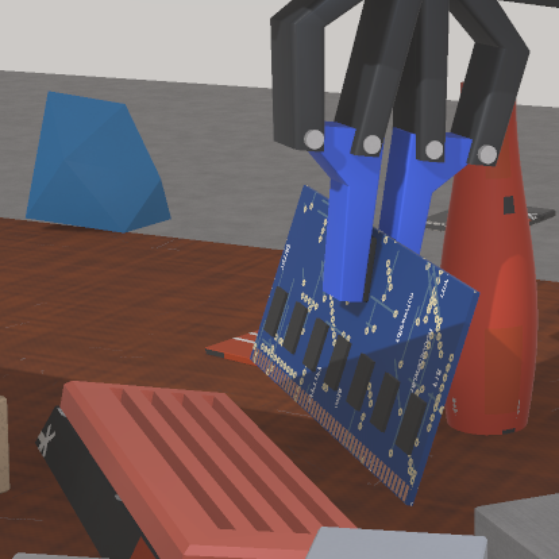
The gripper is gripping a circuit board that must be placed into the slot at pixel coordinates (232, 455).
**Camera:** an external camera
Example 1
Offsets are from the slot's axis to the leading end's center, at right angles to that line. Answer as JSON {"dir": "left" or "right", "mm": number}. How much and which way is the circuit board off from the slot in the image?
{"dir": "right", "mm": 20.2}
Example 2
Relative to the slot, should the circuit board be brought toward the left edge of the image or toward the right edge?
It should be brought toward the left edge.
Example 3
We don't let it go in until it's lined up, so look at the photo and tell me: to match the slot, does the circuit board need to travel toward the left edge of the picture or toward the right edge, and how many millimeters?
Toward the left edge, 20.2 mm
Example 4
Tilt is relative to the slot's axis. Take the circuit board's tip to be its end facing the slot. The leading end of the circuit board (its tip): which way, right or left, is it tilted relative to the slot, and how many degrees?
Left, 7°
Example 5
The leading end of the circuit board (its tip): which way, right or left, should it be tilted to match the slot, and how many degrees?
Right, 7°
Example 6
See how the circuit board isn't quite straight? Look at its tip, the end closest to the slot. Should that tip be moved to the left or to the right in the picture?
Right
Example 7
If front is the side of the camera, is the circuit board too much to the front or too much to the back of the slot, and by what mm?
Too much to the back, 16.9 mm.
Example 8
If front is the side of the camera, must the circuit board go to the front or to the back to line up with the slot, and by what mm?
To the front, 16.9 mm.
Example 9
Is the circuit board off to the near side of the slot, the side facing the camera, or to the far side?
far
